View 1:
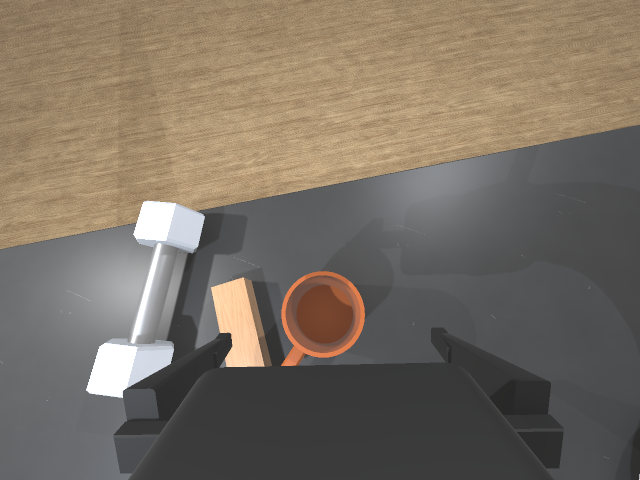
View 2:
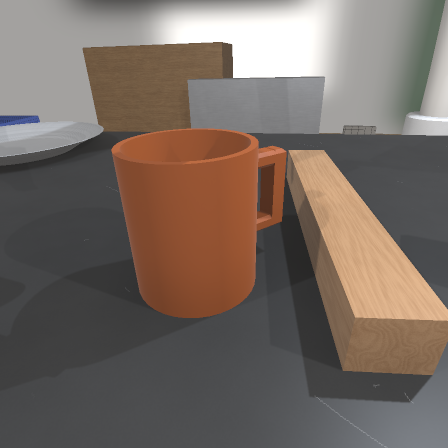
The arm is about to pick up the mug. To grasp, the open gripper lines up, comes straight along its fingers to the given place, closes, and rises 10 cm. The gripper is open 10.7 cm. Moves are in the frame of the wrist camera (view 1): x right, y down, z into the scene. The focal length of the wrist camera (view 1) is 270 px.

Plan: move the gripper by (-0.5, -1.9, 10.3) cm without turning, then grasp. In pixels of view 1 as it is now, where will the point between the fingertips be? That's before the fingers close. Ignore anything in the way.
(320, 276)

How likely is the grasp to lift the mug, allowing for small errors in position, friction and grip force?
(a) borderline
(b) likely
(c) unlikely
a

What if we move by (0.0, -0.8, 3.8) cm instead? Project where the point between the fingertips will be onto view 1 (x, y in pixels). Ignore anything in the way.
(328, 305)

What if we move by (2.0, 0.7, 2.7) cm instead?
(359, 332)

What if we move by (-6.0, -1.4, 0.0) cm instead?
(218, 311)

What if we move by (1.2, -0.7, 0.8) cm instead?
(350, 320)

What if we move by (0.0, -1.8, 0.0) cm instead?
(330, 303)

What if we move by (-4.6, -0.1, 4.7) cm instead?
(263, 312)

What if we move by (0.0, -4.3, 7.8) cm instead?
(326, 251)

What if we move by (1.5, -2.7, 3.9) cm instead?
(350, 276)
